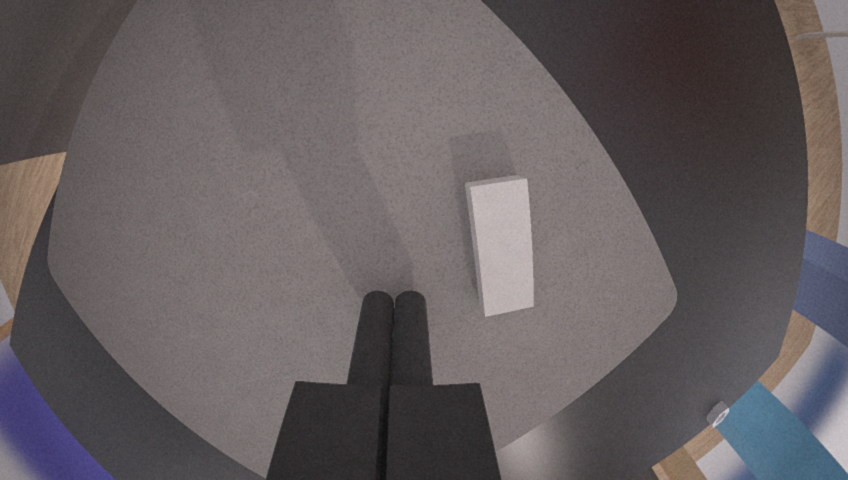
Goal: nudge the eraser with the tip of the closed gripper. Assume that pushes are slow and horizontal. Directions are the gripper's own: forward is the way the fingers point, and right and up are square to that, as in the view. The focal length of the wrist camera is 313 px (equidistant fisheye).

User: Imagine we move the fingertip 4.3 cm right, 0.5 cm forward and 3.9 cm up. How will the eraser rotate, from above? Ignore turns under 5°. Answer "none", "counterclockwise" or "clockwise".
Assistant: clockwise

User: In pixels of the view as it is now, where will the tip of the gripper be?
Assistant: (504, 218)

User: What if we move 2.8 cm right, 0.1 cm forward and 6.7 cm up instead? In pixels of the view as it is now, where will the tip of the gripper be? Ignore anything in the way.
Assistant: (472, 146)
